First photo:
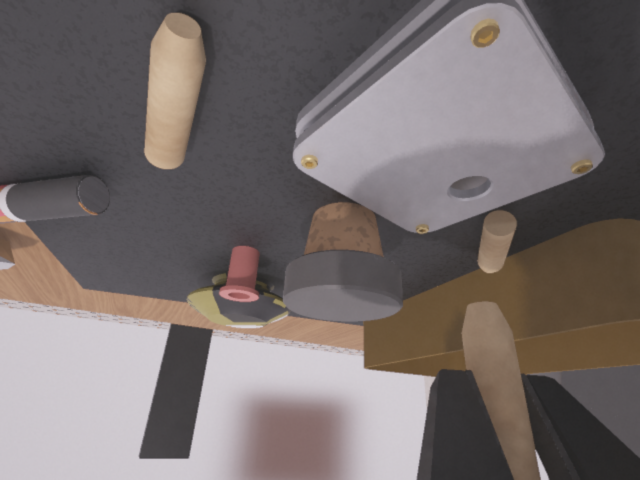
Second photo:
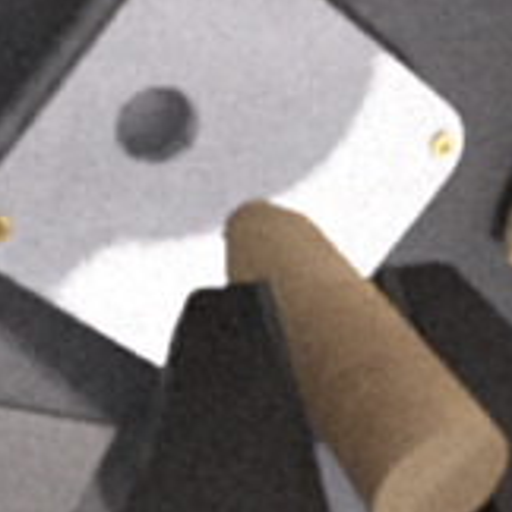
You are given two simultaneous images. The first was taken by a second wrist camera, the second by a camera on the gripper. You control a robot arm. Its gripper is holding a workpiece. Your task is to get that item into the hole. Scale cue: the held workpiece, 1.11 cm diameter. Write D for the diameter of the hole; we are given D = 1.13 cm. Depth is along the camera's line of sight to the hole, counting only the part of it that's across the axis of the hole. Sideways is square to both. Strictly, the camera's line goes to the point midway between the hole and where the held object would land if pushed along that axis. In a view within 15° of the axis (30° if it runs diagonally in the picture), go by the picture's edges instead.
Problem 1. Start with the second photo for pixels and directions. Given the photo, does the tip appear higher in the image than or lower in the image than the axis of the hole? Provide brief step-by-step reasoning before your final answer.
Tip at (251, 227), hole at (157, 127)
Gap along the axis ≈ 34.3 mm
Pushed straight in, it lands at (167, 119)
Its miss has a component of 7.9 px up in the image
Scale that way ≈ 6.74 px/mm
Offset = 7.9 / 6.74 = 1.2 mm
Final answer: higher
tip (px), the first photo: (481, 305)
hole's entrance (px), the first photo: (469, 189)
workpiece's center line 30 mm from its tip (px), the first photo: (504, 445)
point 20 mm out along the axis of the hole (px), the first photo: (480, 251)
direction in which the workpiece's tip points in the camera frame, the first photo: [0.05, -0.89, 0.45]
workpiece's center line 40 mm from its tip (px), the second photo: (420, 454)
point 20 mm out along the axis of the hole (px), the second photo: (200, 185)
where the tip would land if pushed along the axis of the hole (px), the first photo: (463, 191)
